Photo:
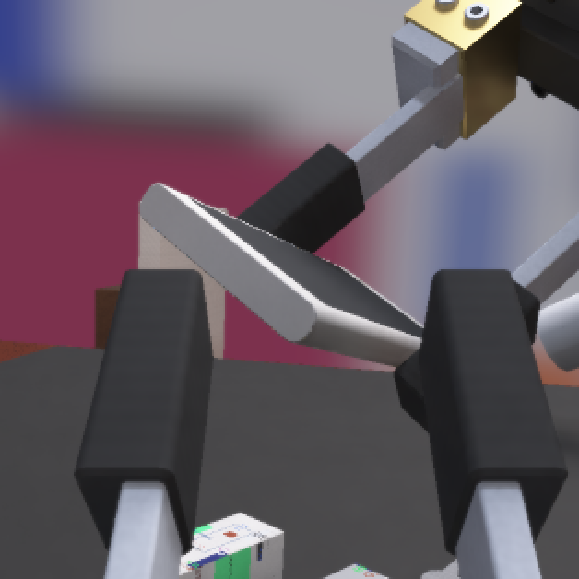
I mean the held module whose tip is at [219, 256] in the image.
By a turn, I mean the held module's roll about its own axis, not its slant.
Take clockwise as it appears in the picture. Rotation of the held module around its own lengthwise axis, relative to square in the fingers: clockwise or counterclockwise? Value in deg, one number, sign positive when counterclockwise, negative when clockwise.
4
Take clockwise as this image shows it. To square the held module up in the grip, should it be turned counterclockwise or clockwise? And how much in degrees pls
clockwise, 4°
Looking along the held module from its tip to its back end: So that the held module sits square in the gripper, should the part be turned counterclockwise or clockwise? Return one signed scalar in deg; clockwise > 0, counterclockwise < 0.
4
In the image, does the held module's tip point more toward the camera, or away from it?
toward
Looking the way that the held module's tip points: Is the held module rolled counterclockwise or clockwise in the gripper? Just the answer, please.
clockwise
